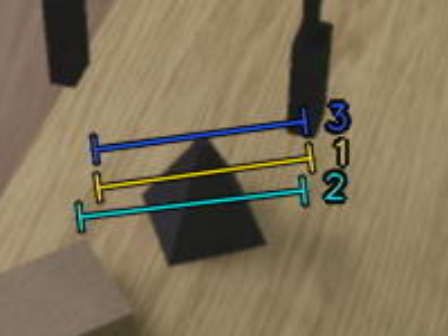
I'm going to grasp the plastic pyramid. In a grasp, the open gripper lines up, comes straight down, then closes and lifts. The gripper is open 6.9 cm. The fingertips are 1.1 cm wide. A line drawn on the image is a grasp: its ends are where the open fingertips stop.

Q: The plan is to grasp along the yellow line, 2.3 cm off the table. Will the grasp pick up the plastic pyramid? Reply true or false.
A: true
